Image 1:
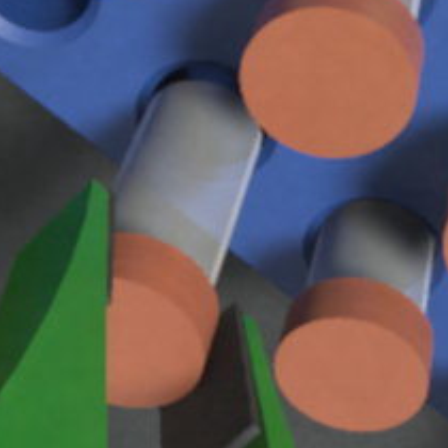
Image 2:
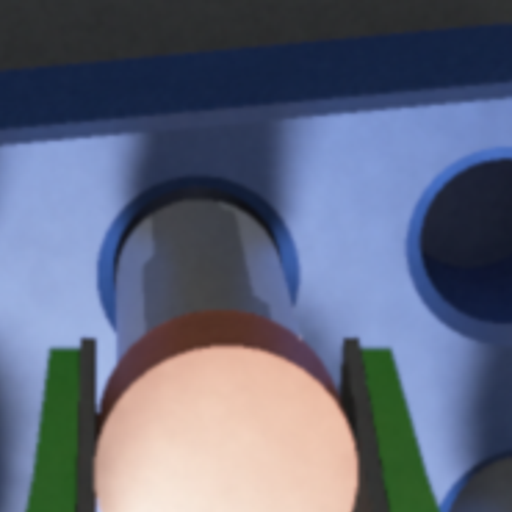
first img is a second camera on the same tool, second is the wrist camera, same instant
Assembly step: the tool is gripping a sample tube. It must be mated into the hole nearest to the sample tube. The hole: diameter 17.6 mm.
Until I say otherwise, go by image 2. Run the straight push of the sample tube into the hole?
Yes. It's lined up and straight, so push it straight in.
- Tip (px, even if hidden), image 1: [203, 127]
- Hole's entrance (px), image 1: [206, 122]
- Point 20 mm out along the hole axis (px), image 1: [173, 206]
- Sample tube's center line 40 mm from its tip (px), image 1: [131, 312]
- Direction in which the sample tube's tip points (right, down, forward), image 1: [0.26, -0.56, 0.78]
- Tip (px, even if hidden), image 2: [198, 277]
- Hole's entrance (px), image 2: [198, 275]
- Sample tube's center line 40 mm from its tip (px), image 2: [221, 442]
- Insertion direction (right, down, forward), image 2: [0.00, -0.09, 1.00]
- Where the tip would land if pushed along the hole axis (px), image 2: [198, 274]
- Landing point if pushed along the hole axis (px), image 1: [205, 123]

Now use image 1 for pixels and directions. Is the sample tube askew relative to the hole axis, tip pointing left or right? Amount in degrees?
0°
